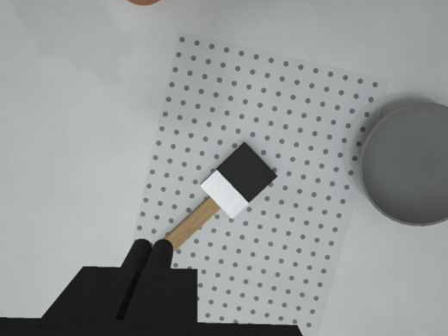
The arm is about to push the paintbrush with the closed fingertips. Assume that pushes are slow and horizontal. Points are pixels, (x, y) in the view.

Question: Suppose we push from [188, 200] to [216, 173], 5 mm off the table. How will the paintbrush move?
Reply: It slides, and turns clockwise by about 10° (seen from above).
